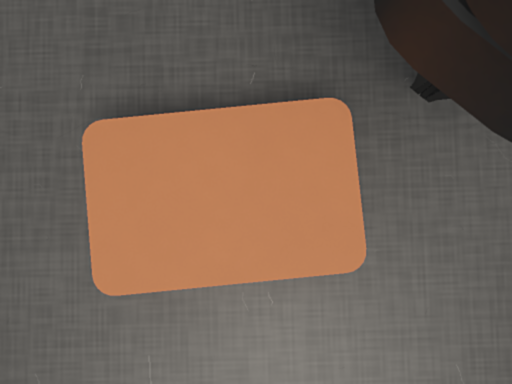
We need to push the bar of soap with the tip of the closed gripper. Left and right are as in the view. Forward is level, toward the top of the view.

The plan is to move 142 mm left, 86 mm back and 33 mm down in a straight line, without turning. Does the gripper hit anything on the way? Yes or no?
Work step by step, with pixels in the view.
Path of the gripper's tip: (422, 91) to (58, 317)
Height above the table: 14 mm to -19 mm
After 24 mm, a finger hits the bar of soap at (351, 115).
Answer: Yes
